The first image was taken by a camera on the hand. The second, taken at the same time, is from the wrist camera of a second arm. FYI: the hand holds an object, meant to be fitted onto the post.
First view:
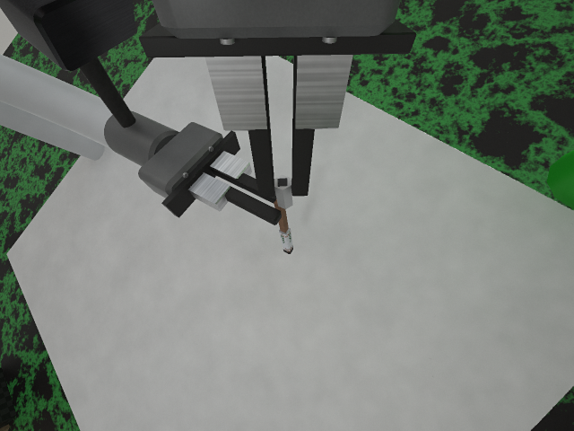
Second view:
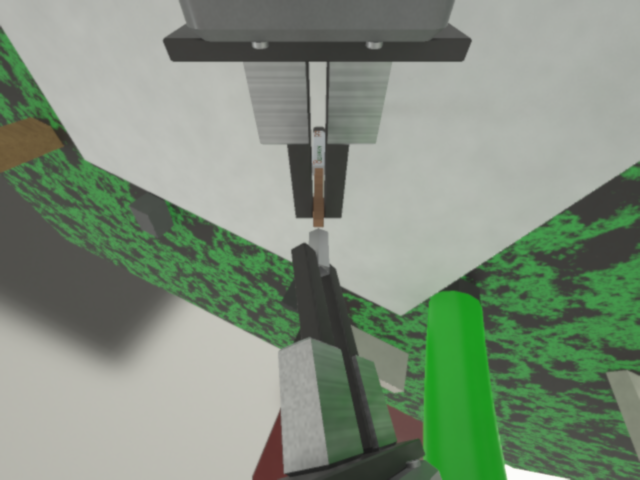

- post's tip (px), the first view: (278, 201)
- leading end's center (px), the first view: (285, 202)
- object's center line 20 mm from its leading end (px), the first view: (283, 186)
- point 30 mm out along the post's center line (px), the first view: (274, 176)
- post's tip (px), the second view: (318, 224)
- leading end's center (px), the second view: (318, 235)
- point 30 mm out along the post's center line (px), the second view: (318, 268)
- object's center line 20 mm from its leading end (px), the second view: (318, 263)
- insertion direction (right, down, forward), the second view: [0.00, -0.76, 0.64]
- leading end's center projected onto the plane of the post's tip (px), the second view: (318, 232)
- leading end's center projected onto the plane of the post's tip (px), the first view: (285, 204)
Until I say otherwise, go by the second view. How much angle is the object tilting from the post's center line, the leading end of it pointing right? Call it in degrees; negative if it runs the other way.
-0.3
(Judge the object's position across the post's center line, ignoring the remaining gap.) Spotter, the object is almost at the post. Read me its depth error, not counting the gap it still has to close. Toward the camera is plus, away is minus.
-6 mm
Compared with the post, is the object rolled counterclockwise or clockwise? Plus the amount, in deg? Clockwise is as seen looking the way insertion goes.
counterclockwise, 31.8°
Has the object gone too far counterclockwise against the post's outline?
Yes
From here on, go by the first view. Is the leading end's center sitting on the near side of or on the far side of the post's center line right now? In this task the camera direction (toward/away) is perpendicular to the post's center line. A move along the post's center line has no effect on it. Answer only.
near side
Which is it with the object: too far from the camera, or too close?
Too close to the camera, 4 mm.
